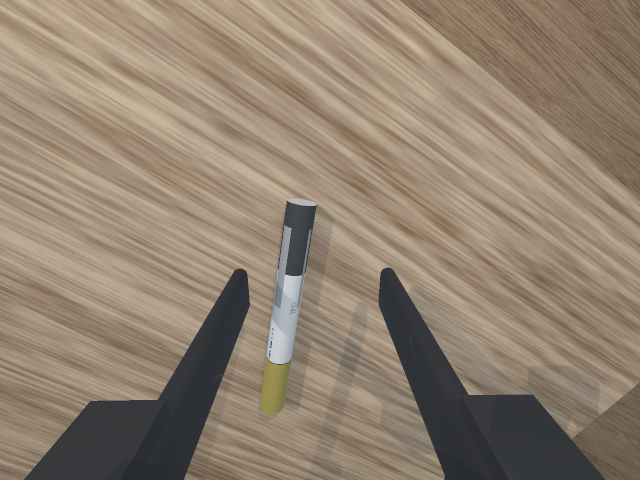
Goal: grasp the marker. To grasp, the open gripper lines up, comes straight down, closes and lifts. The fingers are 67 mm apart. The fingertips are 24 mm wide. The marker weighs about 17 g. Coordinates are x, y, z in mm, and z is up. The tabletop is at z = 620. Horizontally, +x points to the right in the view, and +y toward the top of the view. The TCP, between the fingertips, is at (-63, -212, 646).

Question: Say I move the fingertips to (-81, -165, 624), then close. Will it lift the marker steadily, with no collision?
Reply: Yes.

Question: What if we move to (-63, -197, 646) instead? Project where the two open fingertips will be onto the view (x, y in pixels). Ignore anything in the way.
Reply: (246, 260) and (380, 259)
